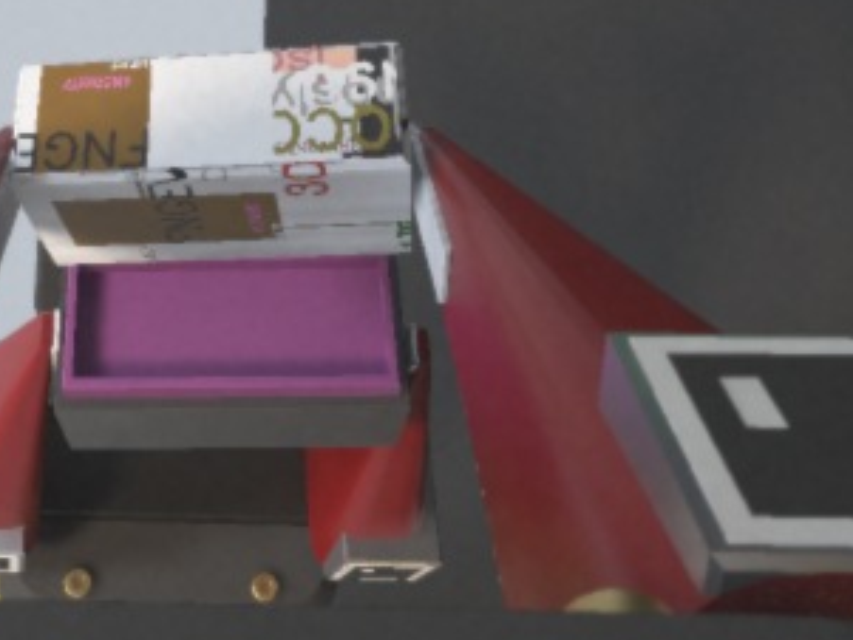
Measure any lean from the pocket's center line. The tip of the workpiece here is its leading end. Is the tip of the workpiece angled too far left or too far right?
Too far right

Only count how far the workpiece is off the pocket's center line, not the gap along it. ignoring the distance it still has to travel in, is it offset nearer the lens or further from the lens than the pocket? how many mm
further from the lens, 3 mm

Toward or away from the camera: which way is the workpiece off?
Away from the camera
